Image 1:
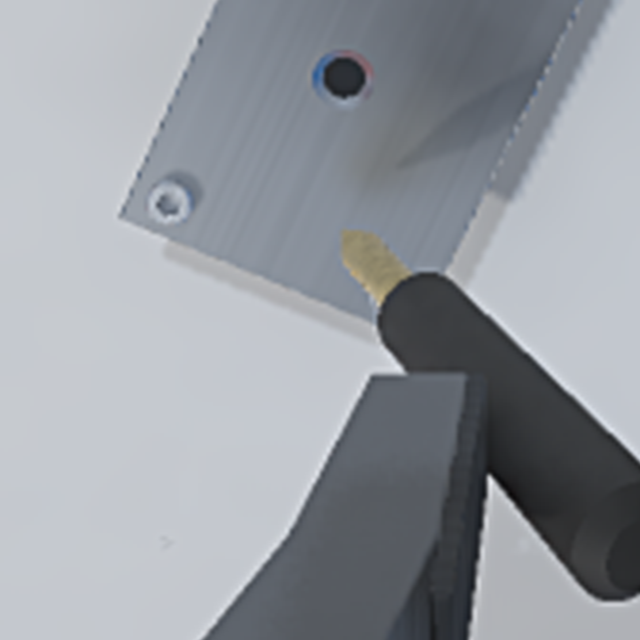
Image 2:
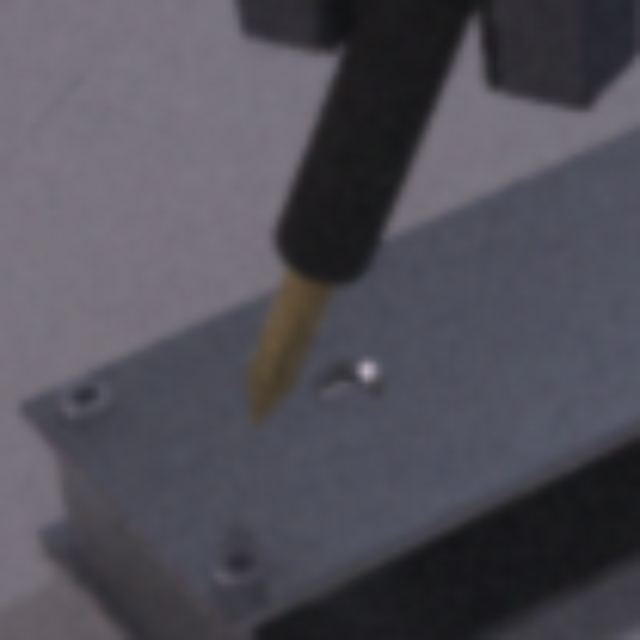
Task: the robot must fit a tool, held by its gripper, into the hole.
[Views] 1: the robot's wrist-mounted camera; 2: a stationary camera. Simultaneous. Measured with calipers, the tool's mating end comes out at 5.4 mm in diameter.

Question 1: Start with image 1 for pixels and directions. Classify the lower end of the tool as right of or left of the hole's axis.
right
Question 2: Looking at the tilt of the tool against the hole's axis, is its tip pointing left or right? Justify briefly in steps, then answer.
Tip at (343, 231)
50 mm back along its center line: (489, 390)
If it were straight, that would be at (307, 418)
The difference has a component of 173.2 px right
At about 10.28 px/mm, that's 173.2 / 10.28 = 16.8 mm
Its tail end leans asin(16.8 / 50) = 20° that way, so its tip points left
Final answer: left
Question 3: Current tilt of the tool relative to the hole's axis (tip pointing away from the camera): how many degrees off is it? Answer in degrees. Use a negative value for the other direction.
6
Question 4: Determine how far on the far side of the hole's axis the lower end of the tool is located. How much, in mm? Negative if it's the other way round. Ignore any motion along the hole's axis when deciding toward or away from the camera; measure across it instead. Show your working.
Image 1: tip at (343, 231), hole at (343, 79)
Image 2: tip at (253, 424), hole at (347, 385)
Let g be the gap along the axis, d the offset away from image 1's camera, and s the offset to the right in image 1
s ≈ 4.4 mm
In image 1 it looks 19.2 mm out along the axis: 0.26 g + 0.97 d - 0.05 s = 19.2
In image 2 it looks -3.4 mm out along the axis: 0.75 g - 0.44 d - 0.49 s = -3.4
Solving: g = 8.7 mm, d = 17.7 mm
Final answer: 17.7
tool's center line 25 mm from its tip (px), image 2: (311, 277)
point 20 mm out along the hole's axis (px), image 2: (336, 246)
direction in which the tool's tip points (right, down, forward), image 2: [-0.34, 0.62, 0.71]
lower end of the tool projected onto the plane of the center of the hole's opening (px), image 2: (259, 484)
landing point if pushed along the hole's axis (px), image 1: (348, 208)
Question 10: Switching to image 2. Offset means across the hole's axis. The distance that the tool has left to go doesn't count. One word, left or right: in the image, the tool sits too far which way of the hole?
left
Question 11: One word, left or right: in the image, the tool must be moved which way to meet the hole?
right
